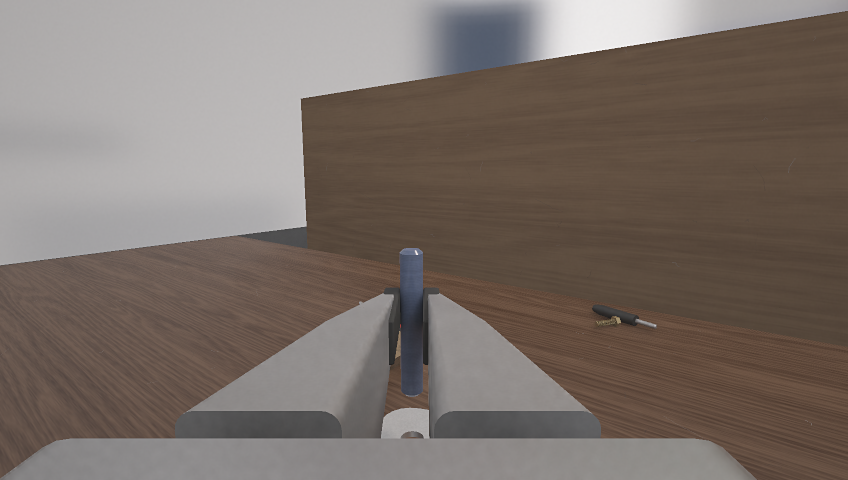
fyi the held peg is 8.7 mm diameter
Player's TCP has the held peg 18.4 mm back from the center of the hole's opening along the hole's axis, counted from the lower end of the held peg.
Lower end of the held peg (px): (412,392)
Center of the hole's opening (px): (412,438)
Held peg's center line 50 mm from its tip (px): (411,268)
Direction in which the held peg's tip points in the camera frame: [0.00, 0.99, 0.16]
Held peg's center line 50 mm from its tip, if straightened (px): (411,268)
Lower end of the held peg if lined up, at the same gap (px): (411,395)

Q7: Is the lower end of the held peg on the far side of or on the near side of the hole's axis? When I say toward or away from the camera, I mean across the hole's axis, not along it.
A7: Far side

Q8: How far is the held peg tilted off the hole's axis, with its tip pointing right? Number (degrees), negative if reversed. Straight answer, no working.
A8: 0
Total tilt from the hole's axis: 0°
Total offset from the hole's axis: 2 mm
